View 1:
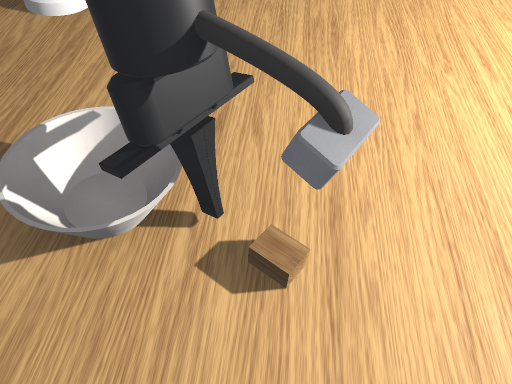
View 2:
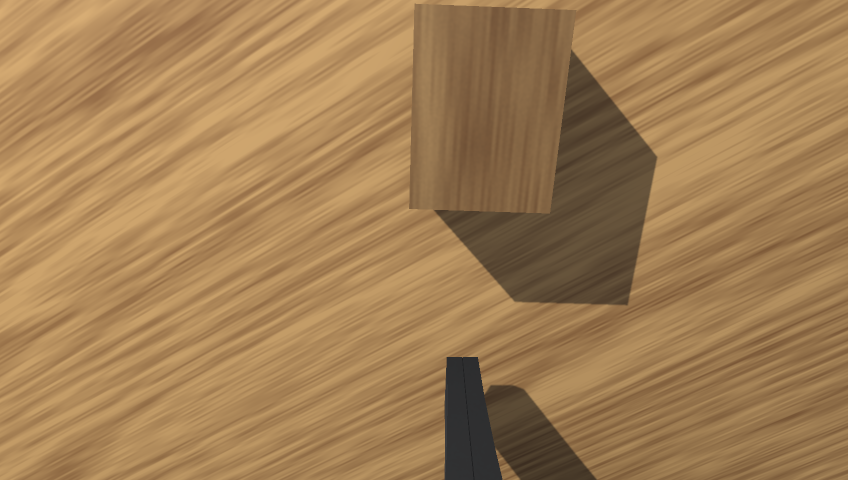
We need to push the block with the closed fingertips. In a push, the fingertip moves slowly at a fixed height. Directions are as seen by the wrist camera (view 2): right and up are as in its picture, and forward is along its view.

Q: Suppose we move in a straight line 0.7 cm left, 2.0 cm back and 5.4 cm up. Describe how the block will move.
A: It slides, and turns clockwise by about 20° (seen from above).

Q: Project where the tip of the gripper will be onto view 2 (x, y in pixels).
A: [434, 144]

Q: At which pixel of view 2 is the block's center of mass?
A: [480, 110]

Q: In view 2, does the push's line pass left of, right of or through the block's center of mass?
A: Left of it
